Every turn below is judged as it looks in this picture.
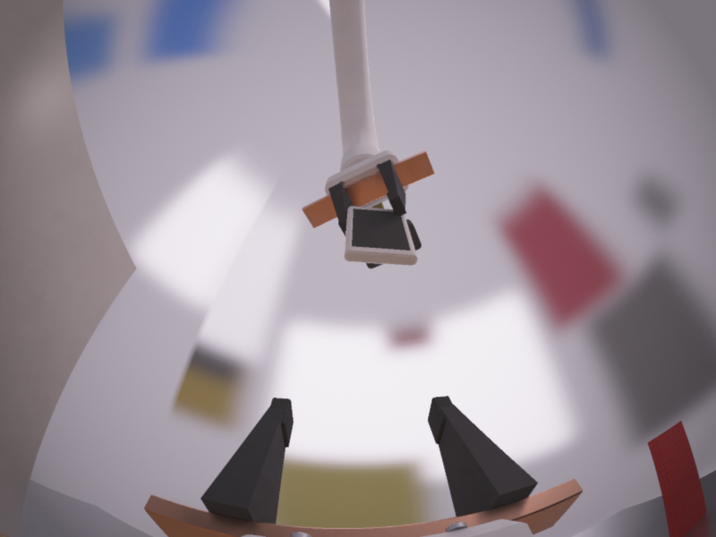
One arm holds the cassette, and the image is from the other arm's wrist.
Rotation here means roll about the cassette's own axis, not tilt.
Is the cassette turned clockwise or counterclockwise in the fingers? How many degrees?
clockwise, 30.6°

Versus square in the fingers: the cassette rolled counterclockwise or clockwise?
clockwise
